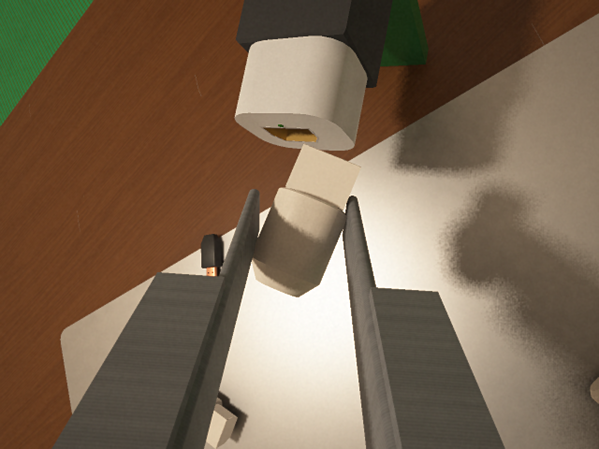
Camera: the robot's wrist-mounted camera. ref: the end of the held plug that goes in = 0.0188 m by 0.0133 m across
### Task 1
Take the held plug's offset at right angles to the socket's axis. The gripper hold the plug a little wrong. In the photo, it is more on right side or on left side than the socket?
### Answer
Right side

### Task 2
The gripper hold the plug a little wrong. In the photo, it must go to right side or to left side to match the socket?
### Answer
Left side

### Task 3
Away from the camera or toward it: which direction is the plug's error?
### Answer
Toward the camera.

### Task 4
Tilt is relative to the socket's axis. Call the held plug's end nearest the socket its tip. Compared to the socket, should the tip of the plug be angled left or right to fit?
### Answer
Left.
